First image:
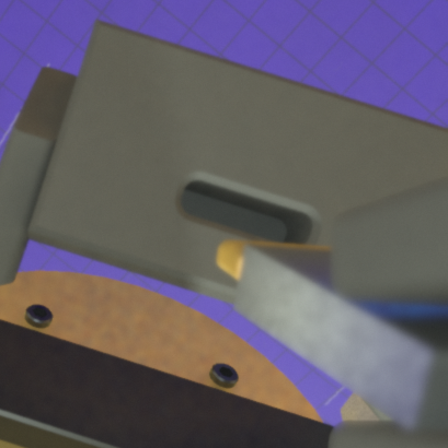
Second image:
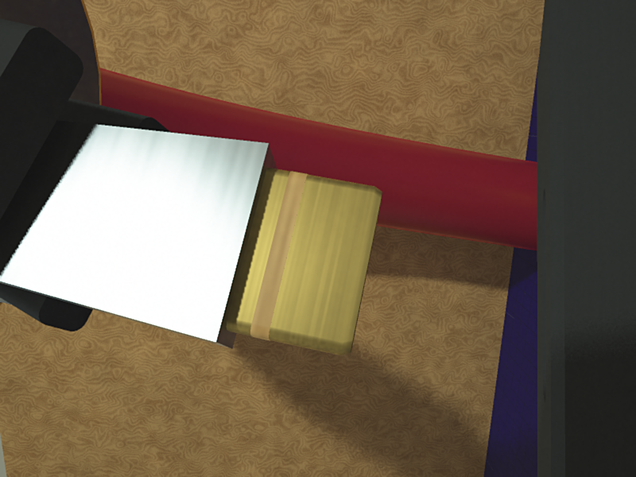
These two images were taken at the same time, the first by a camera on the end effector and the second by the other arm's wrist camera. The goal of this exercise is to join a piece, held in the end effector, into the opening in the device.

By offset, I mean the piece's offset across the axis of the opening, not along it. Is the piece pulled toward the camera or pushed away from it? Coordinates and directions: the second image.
pulled
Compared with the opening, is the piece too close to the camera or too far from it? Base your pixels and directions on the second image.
Too close
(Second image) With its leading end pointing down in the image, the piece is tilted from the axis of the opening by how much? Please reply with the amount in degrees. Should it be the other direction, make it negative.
+10
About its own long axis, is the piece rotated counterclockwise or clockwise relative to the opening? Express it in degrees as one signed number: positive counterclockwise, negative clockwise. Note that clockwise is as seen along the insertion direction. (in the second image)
+13
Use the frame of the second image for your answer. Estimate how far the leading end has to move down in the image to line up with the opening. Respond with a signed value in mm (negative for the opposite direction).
+1.3
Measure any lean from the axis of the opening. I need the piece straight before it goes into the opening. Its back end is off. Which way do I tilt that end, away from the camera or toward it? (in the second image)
Away from the camera.
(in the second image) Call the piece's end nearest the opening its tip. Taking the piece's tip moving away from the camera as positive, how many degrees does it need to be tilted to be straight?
-13°
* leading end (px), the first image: (284,256)
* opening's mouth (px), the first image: (248,212)
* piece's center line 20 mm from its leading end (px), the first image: (412,327)
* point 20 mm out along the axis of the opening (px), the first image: (320,188)
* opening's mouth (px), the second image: (544,293)
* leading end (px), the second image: (367,270)
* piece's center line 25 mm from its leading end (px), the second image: (56,209)
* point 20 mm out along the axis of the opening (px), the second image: (295,285)
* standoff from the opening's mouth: 12.3 mm
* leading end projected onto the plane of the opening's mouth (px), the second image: (547,274)
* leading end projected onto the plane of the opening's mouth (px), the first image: (245,261)
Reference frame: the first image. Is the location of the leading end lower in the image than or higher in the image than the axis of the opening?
lower
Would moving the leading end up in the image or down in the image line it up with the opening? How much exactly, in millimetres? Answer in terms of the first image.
up, 5.0 mm
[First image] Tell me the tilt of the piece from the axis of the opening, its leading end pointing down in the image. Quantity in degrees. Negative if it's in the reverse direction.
-16
